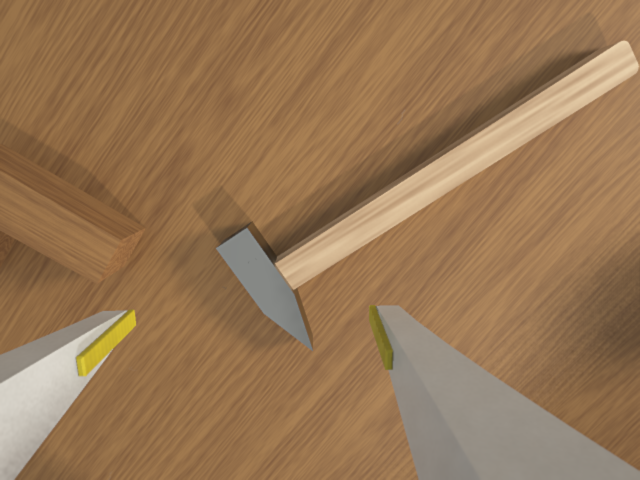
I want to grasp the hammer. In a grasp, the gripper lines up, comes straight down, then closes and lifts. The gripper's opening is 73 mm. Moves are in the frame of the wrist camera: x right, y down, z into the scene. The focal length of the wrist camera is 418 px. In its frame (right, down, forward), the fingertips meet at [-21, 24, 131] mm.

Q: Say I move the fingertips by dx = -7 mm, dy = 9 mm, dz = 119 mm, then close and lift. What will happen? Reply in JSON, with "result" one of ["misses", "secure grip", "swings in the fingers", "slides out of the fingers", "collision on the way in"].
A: {"result": "secure grip"}

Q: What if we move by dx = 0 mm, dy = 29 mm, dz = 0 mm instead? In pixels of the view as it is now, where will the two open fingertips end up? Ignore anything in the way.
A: [135, 409] and [368, 403]

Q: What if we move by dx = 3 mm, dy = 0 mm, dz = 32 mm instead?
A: [179, 301] and [366, 298]
